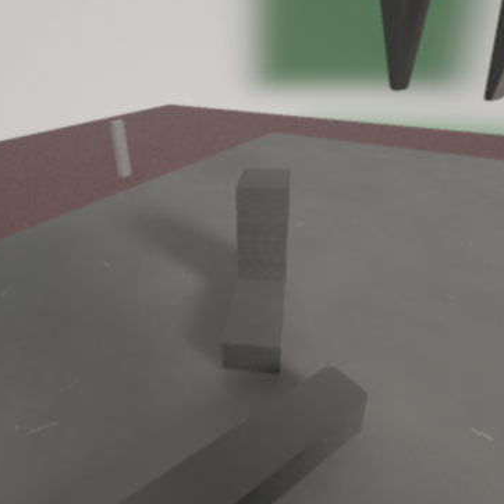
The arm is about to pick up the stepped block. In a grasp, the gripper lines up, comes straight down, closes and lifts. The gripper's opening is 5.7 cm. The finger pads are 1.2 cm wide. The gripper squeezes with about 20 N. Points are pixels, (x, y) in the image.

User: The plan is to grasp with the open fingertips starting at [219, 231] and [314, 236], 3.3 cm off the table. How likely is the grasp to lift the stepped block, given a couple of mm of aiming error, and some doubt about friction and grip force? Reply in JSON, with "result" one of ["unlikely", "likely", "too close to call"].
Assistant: {"result": "likely"}
